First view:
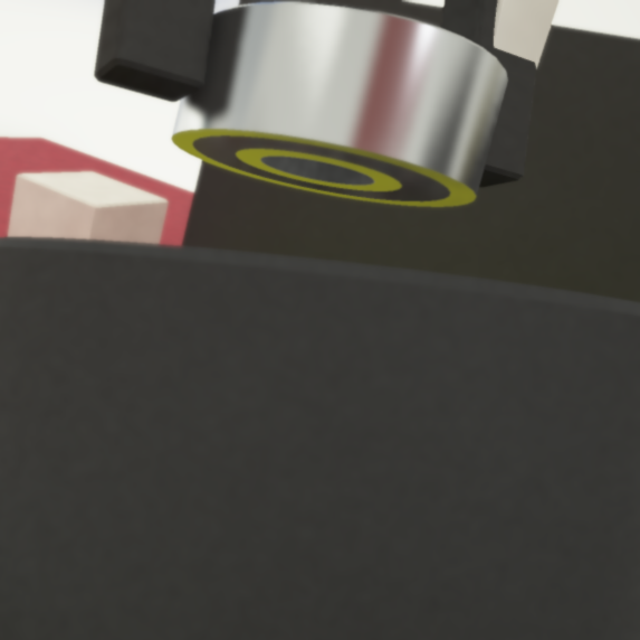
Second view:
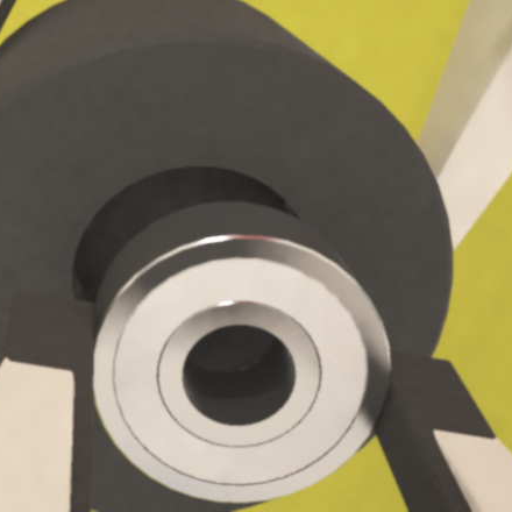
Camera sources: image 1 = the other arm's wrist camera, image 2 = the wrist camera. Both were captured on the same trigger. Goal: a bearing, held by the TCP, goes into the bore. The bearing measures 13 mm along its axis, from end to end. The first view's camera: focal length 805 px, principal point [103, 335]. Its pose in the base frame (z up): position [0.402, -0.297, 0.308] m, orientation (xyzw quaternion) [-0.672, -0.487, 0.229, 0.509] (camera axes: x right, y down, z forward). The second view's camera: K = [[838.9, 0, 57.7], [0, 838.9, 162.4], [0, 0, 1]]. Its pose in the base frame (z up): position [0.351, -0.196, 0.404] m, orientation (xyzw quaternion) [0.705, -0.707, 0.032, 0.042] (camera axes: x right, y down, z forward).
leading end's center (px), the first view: [316, 171]
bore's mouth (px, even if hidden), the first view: [319, 282]
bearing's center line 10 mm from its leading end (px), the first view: [337, 87]
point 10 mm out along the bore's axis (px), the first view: [330, 199]
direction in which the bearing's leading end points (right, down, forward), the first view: [-0.23, 0.97, 0.09]
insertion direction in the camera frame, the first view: [-0.12, 0.99, 0.04]
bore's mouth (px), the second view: [192, 279]
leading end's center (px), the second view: [225, 327]
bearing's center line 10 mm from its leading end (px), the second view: [235, 363]
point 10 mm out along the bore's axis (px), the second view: [203, 313]
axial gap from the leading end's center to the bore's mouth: 13 mm
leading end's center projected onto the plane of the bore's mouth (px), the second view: [208, 281]
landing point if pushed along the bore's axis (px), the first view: [302, 280]

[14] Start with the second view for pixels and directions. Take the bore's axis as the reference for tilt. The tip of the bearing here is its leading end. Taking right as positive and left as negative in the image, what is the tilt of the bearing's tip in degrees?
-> 2°

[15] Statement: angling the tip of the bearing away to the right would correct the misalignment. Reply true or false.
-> false

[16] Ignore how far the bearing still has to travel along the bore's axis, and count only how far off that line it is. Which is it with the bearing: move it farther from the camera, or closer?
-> Move it closer to the camera, 1 mm.

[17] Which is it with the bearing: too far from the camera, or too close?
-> Too far from the camera, 1 mm.

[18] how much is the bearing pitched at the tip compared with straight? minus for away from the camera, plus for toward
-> -6°

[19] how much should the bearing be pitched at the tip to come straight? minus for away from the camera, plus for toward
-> +6°
